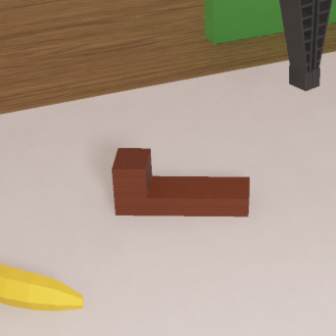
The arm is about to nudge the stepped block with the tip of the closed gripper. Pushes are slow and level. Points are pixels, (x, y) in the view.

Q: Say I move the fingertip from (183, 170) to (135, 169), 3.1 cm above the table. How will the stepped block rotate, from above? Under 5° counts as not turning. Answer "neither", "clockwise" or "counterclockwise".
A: neither

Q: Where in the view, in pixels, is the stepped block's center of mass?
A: (169, 189)
